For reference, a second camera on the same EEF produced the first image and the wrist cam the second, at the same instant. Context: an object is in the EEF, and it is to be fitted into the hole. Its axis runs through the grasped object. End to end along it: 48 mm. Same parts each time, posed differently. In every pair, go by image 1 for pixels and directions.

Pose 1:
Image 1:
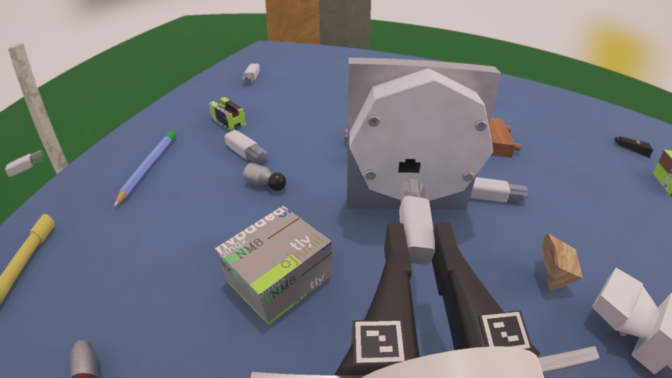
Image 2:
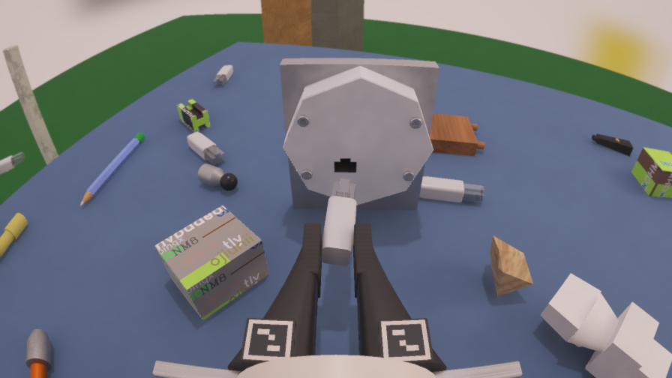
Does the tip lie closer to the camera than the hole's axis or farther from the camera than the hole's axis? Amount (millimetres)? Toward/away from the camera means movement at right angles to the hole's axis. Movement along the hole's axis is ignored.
1.2 mm farther

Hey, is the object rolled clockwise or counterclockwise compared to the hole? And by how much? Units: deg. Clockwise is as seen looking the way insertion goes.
7 deg clockwise

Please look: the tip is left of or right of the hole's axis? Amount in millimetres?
0.9 mm left

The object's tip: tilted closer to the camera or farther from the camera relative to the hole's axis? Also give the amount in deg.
1 deg farther

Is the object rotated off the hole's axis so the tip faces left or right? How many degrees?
3 deg right

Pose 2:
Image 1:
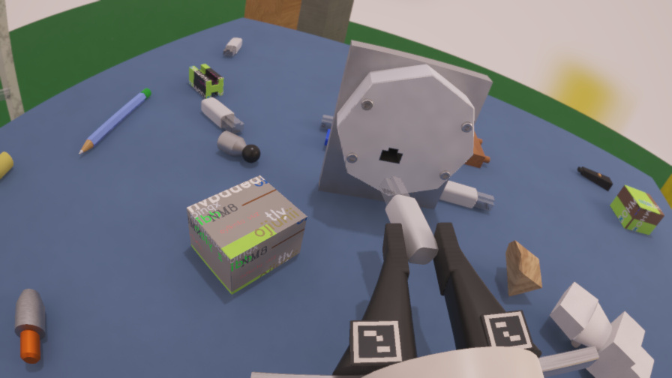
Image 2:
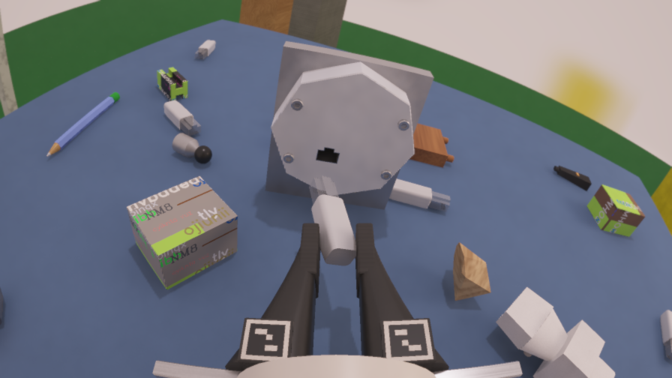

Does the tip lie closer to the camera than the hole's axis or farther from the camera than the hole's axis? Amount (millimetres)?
0.8 mm farther

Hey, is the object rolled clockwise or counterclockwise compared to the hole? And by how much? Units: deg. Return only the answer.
14 deg clockwise

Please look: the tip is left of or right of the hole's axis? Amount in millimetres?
2.8 mm left

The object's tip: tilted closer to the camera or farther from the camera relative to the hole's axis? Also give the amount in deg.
6 deg closer

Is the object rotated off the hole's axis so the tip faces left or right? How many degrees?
11 deg left
